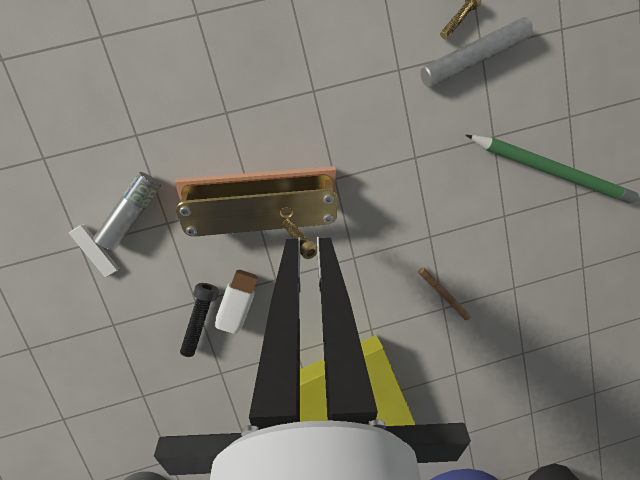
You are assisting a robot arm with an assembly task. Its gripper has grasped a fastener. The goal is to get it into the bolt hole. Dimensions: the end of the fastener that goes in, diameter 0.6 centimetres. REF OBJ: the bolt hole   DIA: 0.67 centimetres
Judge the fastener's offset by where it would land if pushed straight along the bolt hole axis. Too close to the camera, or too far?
Too close.
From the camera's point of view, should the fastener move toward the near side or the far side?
Toward the far side.
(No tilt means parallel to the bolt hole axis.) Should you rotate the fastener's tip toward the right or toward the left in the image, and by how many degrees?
Toward the right, 21°
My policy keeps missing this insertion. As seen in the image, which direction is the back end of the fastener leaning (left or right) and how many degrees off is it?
Right, 21 degrees
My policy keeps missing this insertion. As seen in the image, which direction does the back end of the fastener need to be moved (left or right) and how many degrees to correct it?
Left, 21 degrees
